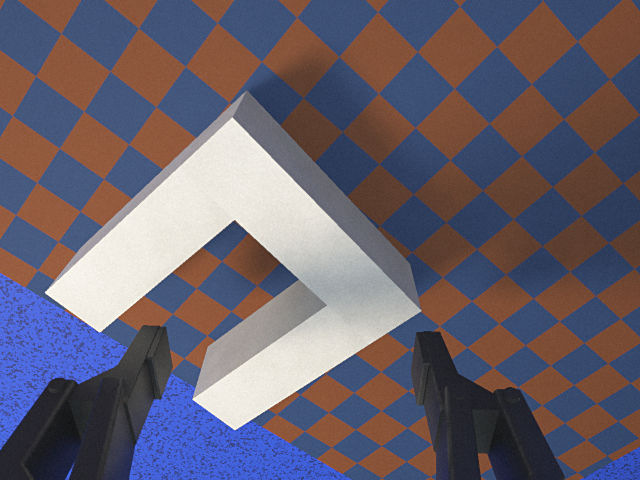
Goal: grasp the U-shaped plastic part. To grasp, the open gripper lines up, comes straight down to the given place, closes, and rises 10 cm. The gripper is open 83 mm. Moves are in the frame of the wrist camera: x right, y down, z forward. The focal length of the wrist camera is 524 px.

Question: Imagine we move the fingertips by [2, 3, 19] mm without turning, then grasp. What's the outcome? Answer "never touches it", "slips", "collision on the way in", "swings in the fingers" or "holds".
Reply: holds
